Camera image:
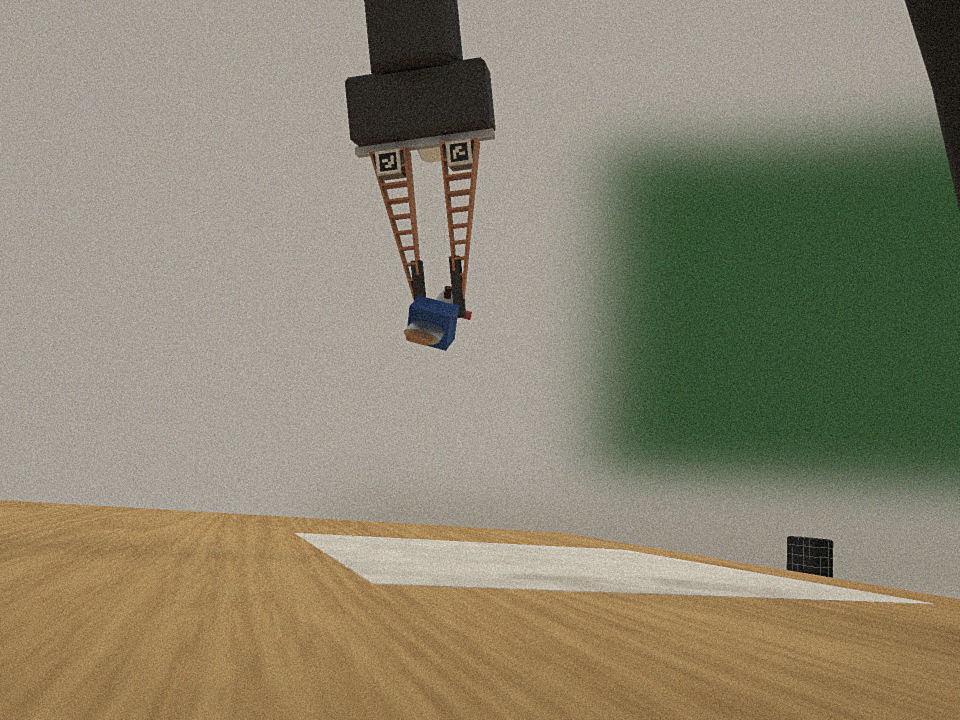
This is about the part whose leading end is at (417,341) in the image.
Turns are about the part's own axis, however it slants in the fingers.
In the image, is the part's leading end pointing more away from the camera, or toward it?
Toward

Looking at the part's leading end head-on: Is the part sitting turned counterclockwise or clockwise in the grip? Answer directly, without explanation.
Clockwise
